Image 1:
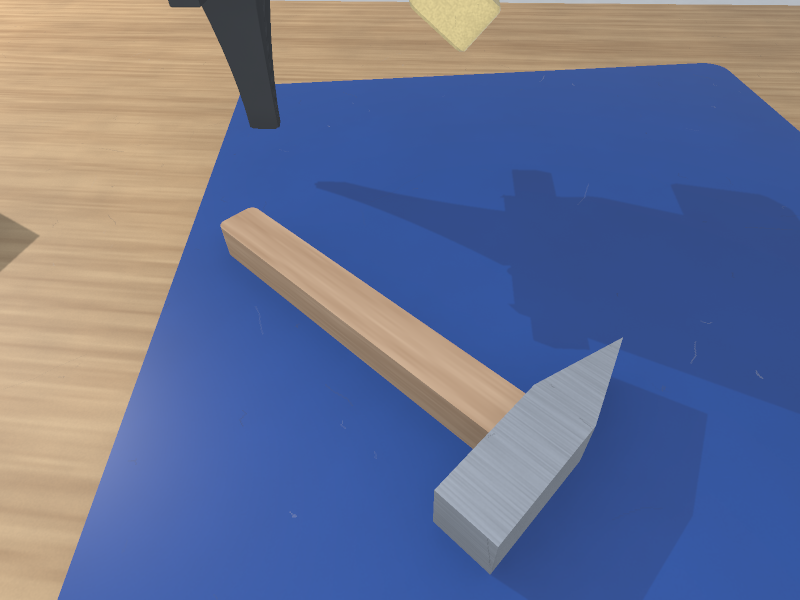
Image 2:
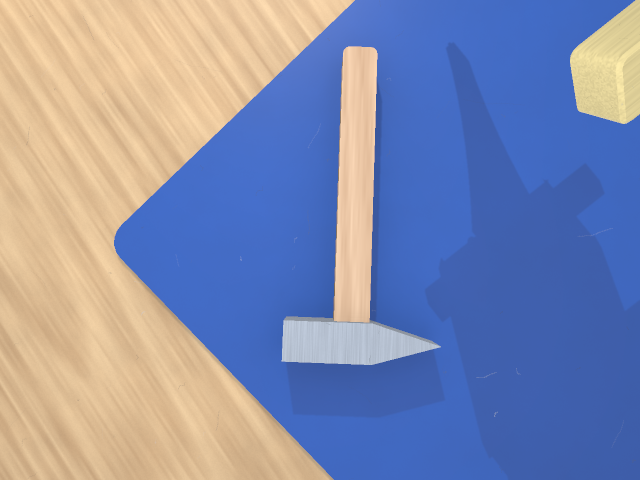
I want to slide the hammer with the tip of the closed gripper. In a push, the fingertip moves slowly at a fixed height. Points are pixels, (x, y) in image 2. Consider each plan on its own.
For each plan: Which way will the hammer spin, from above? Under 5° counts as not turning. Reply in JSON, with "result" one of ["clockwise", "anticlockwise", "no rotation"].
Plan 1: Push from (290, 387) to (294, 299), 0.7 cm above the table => {"result": "clockwise"}
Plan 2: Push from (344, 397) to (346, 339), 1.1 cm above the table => {"result": "no rotation"}
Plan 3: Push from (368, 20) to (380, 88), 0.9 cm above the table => {"result": "no rotation"}
